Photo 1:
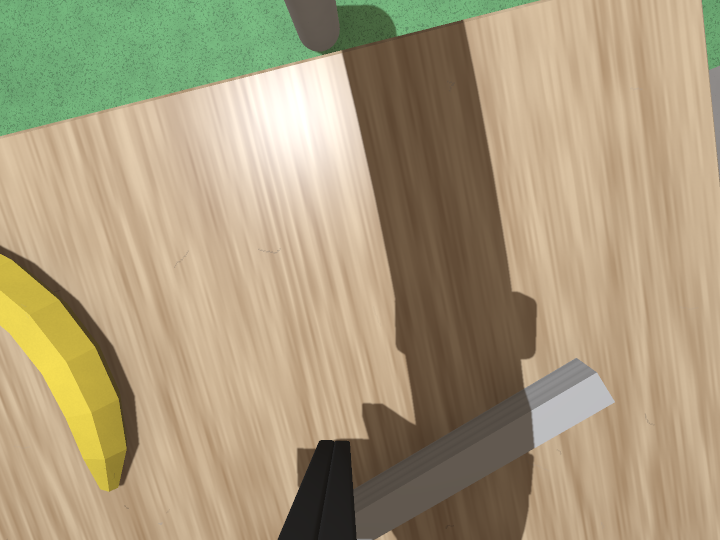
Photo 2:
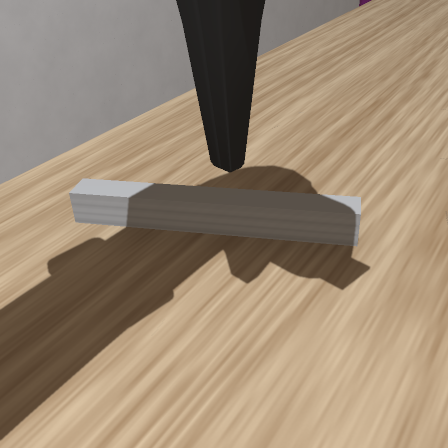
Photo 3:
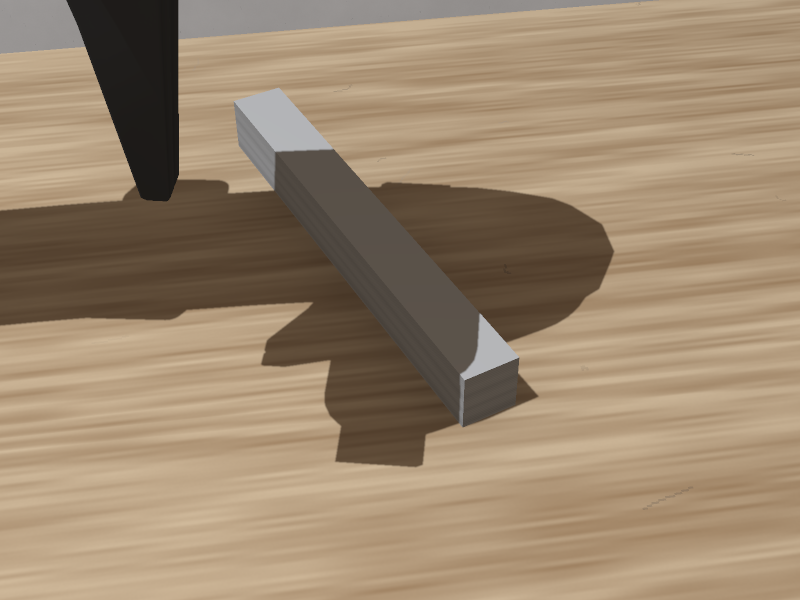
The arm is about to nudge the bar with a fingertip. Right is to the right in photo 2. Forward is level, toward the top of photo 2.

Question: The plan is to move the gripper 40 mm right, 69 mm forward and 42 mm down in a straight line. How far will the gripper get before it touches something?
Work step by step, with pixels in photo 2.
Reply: Path of the gripper's tip: (227, 166) to (306, 179)
Height above the table: 70 mm to 28 mm
Nothing is in the way.
Answer: All the way
